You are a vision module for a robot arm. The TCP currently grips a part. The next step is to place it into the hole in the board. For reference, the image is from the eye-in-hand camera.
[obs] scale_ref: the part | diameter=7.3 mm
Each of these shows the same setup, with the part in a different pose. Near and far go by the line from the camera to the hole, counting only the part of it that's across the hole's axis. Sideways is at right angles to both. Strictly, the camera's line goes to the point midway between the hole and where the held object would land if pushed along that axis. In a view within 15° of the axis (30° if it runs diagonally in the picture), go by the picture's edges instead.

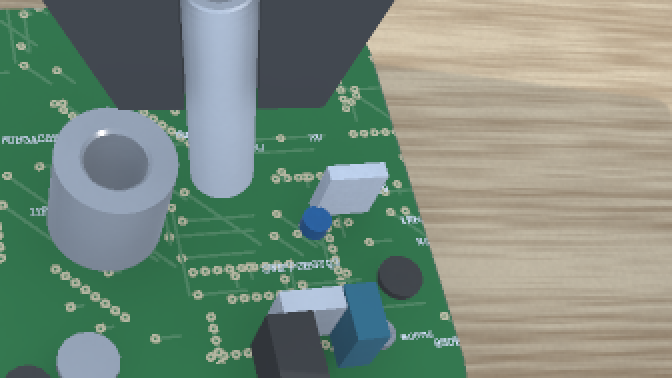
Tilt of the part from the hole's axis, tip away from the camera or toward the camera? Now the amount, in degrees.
away, 3°
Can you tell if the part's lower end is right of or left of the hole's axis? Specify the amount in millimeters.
right, 12.0 mm
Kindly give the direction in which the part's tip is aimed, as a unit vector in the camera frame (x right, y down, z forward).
[0.00, 0.42, 0.91]

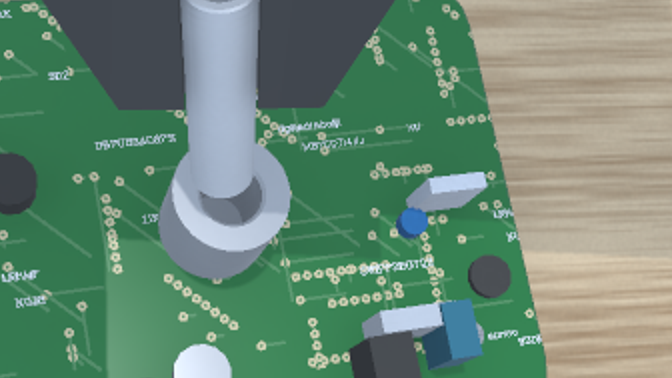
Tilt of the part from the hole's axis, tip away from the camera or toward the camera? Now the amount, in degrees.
toward, 7°
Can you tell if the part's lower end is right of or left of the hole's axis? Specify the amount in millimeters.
left, 2.3 mm
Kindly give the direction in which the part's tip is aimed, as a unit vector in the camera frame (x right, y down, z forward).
[0.00, 0.42, 0.91]

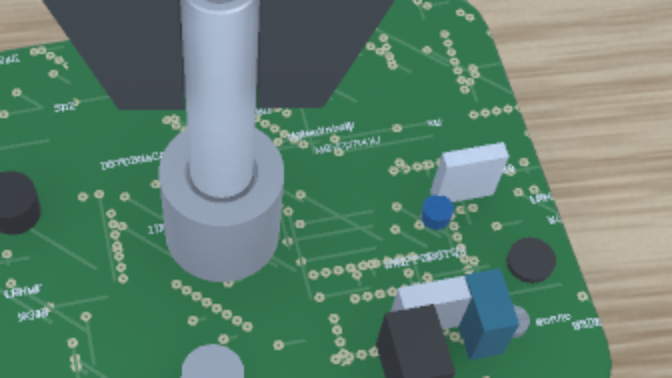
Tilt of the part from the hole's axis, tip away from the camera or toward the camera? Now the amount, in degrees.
0°
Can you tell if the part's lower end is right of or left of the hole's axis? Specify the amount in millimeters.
0.0 mm
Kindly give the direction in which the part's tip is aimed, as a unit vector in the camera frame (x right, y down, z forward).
[0.00, 0.41, 0.91]

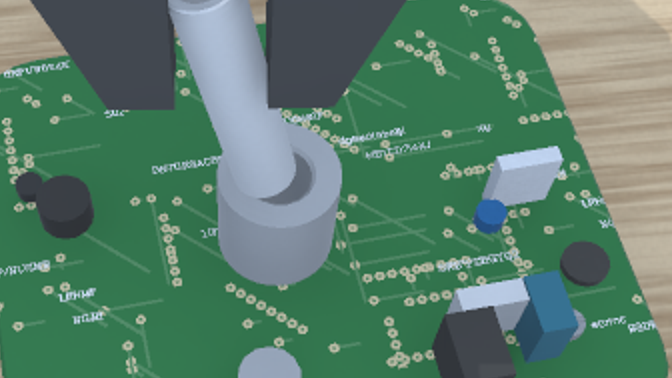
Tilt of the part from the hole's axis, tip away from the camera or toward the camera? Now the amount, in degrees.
away, 1°
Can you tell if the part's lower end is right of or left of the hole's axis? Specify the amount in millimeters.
left, 1.8 mm
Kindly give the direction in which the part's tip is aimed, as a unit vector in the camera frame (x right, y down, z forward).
[0.22, 0.42, 0.88]

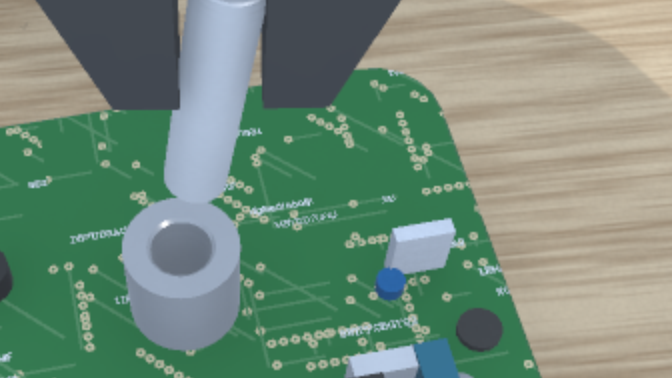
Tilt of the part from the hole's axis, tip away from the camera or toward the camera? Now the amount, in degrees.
away, 1°
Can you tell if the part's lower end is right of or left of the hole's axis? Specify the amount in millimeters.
right, 2.2 mm
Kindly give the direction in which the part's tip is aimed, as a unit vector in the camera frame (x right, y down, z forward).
[-0.13, 0.46, 0.88]

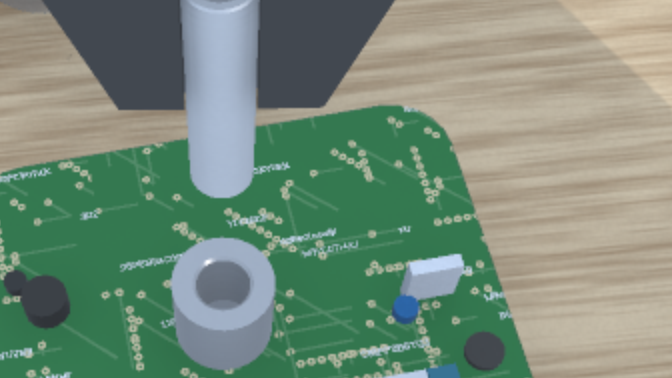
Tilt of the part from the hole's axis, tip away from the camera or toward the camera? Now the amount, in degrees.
0°
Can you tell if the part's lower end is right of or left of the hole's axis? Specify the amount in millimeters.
0.0 mm
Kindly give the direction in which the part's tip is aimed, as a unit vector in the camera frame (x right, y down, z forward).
[0.00, 0.42, 0.91]

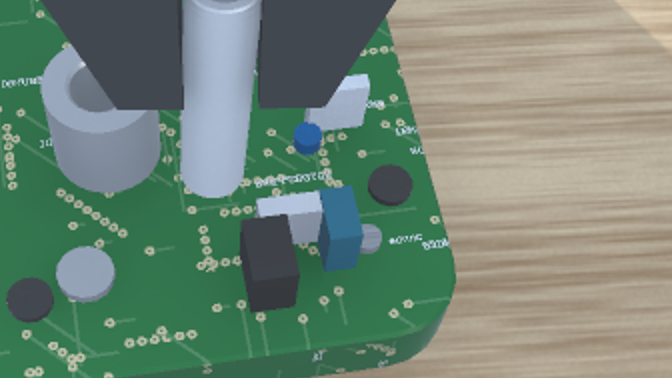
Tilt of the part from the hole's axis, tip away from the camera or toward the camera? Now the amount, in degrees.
0°
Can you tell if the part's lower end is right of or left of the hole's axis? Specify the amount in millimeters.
right, 12.7 mm
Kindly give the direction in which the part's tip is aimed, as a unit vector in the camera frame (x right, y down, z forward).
[-0.04, 0.41, 0.91]

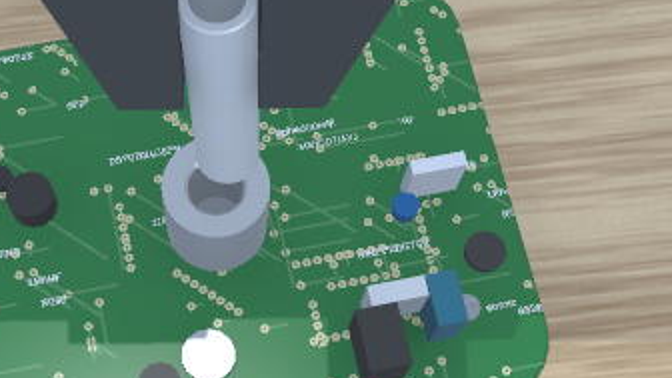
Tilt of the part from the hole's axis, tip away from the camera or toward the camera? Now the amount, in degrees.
toward, 2°
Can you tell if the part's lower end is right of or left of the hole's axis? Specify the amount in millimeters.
right, 1.5 mm
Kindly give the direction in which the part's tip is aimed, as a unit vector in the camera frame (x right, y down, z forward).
[0.03, 0.29, 0.96]
